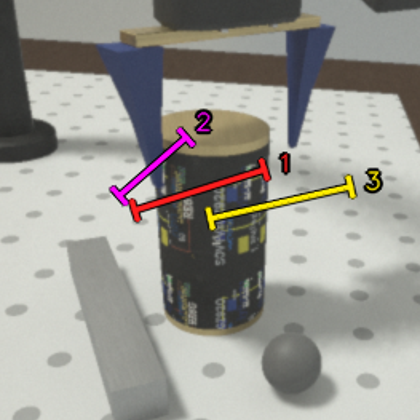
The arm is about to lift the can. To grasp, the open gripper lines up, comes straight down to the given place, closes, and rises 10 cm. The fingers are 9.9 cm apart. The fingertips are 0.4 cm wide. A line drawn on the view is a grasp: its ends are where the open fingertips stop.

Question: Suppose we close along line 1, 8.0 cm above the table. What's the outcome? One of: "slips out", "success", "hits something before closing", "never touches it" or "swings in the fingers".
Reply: success
